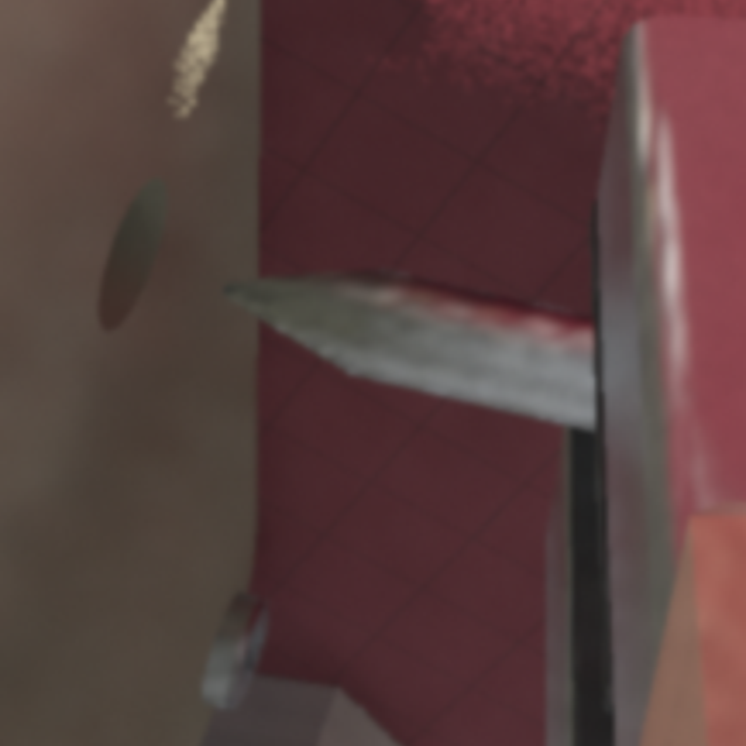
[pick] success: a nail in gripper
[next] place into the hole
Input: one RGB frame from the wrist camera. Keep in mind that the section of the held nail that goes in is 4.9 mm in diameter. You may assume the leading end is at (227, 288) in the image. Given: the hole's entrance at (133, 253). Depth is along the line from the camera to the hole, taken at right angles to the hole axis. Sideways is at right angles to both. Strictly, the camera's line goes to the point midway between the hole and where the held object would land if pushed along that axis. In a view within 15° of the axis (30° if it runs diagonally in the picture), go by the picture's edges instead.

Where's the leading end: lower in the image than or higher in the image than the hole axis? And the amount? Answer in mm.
0 mm
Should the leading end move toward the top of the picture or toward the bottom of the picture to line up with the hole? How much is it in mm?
0 mm
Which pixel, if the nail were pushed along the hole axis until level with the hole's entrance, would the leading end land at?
(135, 264)
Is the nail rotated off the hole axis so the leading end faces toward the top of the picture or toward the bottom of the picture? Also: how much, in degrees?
Down, 1°
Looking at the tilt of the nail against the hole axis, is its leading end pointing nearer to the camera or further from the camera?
Further
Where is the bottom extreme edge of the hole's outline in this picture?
(107, 331)
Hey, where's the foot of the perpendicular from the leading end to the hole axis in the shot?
(226, 277)
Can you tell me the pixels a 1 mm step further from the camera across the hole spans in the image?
6.2
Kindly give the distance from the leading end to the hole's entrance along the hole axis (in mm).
5 mm
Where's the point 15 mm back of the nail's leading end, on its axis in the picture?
(516, 354)
